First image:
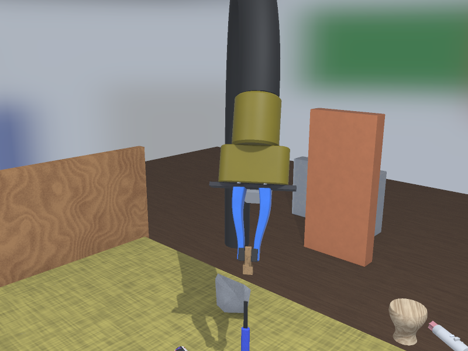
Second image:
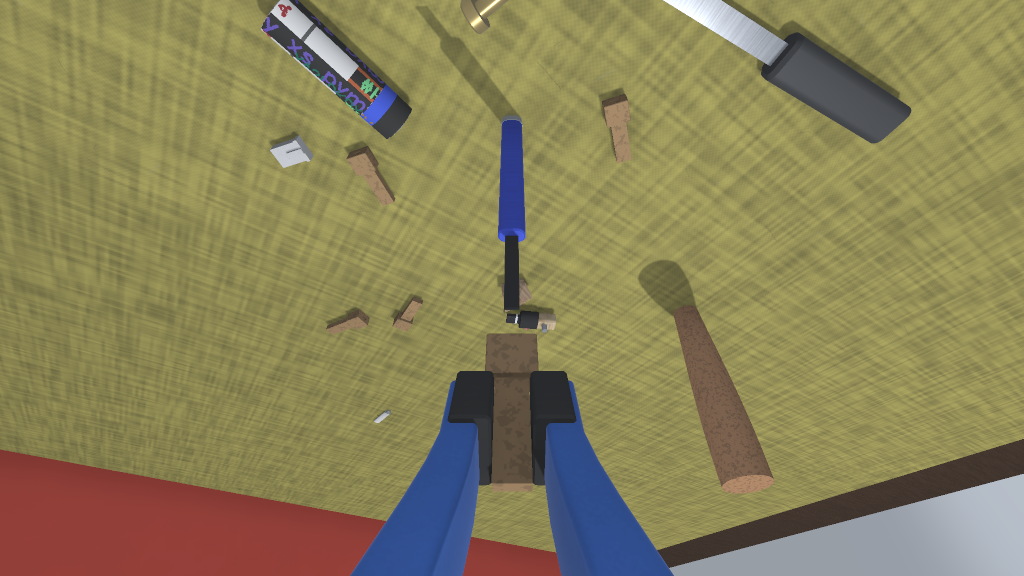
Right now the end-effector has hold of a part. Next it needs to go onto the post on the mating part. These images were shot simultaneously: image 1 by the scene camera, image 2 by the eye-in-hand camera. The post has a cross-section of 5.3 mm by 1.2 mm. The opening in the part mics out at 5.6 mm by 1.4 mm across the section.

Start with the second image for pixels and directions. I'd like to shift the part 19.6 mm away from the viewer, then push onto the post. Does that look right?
Yes. It's already straight, so go ahead.

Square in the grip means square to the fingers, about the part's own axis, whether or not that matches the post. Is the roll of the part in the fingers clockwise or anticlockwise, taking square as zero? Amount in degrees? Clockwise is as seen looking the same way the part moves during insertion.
0 degrees

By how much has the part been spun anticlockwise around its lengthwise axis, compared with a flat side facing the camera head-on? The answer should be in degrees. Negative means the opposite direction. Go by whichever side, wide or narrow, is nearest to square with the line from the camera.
0
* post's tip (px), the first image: (245, 301)
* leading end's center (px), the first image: (248, 273)
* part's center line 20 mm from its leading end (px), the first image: (248, 258)
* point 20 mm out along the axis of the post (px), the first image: (245, 286)
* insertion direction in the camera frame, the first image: [0.00, 0.97, 0.26]
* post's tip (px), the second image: (511, 309)
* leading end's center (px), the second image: (511, 343)
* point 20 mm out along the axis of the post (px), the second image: (511, 358)
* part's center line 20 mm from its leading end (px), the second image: (511, 414)
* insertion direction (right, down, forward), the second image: [0.00, -0.72, 0.70]
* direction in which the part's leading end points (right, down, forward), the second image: [0.00, -0.72, 0.70]
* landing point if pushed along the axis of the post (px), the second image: (511, 266)
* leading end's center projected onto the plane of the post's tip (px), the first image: (247, 293)

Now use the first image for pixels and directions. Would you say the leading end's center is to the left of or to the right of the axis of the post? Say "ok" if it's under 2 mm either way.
right

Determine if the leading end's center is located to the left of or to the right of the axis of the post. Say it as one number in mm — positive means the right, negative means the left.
2.5
